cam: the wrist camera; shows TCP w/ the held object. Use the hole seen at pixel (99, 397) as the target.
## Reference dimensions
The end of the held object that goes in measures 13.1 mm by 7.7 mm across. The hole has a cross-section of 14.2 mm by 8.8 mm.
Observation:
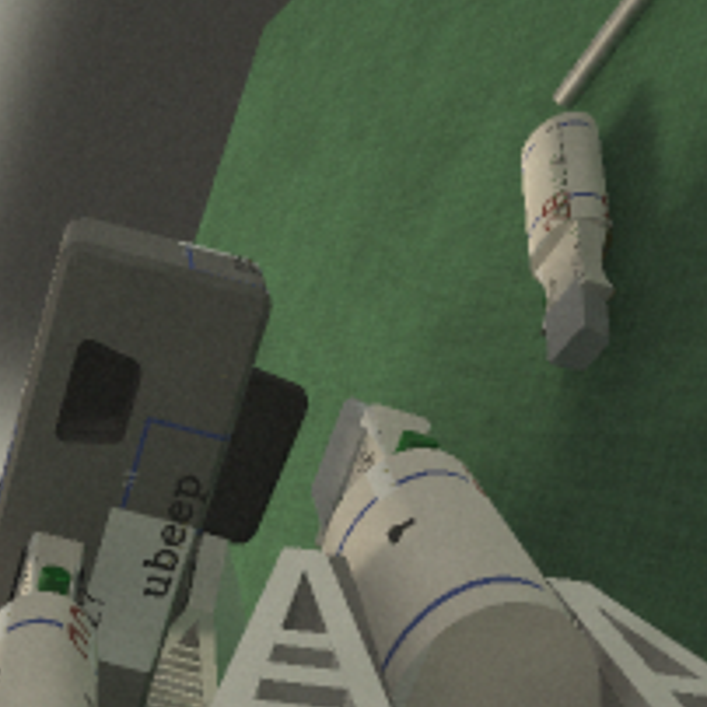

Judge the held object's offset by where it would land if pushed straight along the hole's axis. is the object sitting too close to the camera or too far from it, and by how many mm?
too far from the camera, 10 mm

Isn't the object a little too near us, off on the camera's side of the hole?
No

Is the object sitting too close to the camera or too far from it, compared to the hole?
Too far

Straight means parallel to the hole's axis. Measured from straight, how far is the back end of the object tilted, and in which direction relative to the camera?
3.3°, toward the camera

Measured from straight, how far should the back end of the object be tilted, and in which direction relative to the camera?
3.3°, away from the camera

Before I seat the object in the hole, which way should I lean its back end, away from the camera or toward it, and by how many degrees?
Away from the camera, by 3.3 degrees.

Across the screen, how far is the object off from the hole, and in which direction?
30 mm to the right

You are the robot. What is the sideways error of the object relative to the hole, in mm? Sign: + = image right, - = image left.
+30 mm

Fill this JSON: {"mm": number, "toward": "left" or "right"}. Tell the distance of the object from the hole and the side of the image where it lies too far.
{"mm": 30, "toward": "right"}
